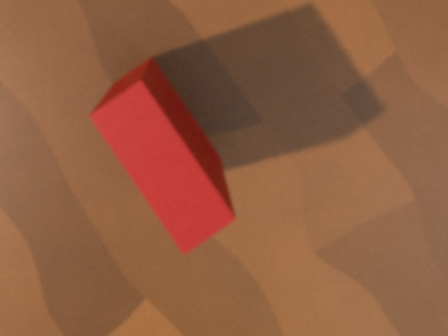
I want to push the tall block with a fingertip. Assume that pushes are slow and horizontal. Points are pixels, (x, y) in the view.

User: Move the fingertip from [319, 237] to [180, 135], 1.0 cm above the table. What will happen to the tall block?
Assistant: It slides along with almost no turn.
